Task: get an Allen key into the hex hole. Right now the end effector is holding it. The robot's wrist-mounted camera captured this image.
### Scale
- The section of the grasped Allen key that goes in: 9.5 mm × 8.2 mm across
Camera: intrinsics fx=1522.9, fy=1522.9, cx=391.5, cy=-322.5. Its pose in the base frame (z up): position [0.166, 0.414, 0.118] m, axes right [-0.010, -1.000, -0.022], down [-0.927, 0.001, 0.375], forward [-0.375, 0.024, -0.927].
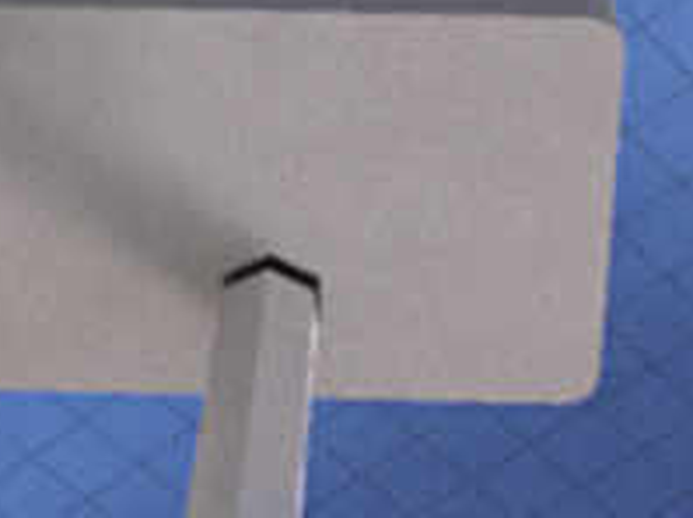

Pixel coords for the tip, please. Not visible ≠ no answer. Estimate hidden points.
(270, 306)
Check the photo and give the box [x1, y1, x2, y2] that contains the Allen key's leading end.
[229, 273, 310, 339]
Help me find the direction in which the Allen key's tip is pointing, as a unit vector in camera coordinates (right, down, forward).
[0.02, -0.38, 0.92]
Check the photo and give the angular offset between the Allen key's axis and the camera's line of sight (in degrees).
45°
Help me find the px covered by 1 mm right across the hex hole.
11.2
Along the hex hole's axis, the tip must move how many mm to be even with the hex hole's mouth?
1 mm
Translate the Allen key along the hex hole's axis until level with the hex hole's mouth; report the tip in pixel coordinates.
(271, 297)
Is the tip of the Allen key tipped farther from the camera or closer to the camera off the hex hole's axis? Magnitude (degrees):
0°
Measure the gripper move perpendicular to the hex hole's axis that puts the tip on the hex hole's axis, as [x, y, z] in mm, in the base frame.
[0.0, 0.0, 0.0]
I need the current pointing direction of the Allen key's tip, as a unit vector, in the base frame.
[0.01, 0.00, -1.00]
